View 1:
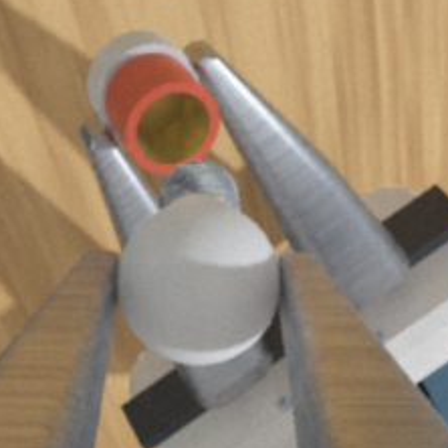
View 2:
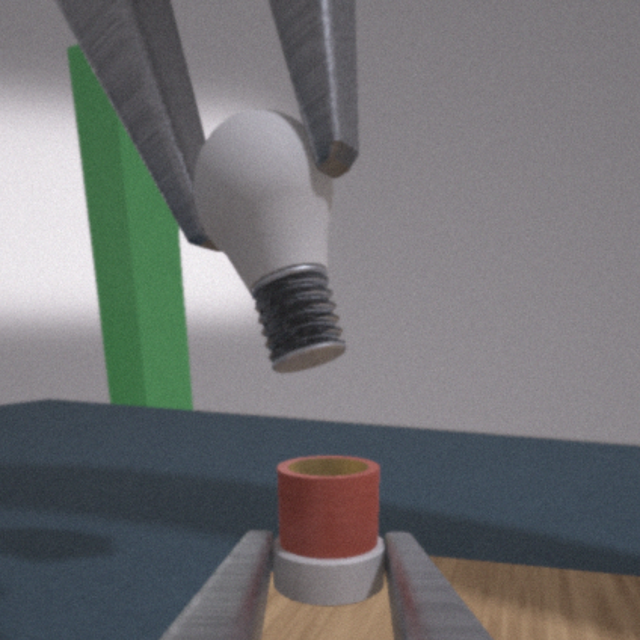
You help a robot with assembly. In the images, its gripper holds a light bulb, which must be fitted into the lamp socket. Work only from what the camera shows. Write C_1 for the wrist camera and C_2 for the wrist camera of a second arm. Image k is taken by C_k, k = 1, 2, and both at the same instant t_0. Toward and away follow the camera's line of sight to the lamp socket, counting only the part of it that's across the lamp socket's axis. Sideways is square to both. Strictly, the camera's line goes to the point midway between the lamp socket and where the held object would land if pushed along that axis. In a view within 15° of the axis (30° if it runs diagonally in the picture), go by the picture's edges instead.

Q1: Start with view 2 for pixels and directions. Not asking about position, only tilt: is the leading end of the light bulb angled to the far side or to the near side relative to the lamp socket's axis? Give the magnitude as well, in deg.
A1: near side, 16 deg
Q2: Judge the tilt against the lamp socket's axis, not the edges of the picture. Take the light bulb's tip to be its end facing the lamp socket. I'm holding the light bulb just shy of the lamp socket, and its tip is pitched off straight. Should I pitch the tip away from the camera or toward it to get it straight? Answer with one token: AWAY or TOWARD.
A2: AWAY
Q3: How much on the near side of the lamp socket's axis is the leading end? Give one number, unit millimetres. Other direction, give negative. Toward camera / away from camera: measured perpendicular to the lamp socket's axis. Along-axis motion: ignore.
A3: 2
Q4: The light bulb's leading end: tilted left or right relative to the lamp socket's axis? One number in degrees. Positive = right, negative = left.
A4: 15
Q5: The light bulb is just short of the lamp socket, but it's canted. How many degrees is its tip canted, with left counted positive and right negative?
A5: -15°
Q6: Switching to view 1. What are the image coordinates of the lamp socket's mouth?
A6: (173, 129)
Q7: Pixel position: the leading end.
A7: (199, 194)
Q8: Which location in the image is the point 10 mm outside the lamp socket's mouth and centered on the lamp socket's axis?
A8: (191, 153)
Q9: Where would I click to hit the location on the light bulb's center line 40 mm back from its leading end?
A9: (197, 325)
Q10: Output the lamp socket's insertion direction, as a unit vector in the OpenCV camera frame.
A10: [-0.34, -0.57, 0.75]
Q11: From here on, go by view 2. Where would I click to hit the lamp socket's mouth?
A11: (328, 466)
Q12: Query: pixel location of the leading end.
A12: (310, 360)
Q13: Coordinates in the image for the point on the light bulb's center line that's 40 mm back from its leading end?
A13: (246, 130)
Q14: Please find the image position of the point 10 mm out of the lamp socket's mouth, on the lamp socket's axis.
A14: (328, 412)
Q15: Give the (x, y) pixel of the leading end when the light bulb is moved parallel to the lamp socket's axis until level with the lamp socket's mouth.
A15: (311, 468)
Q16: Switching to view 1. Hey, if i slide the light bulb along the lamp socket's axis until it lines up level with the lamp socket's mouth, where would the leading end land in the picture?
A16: (164, 145)
